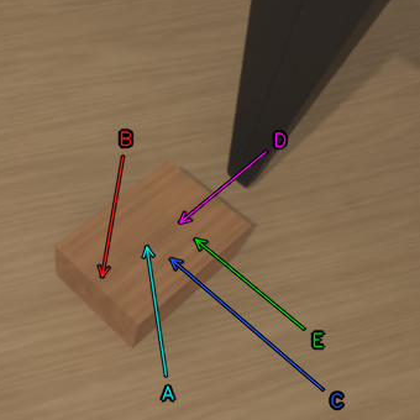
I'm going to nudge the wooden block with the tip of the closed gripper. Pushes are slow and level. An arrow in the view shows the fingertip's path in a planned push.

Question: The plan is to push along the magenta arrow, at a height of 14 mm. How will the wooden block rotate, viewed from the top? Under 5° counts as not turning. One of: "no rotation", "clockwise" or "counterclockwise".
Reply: no rotation

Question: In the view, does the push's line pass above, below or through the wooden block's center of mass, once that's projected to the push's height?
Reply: Through it

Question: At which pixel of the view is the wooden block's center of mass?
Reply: [150, 251]

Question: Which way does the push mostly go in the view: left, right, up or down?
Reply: left
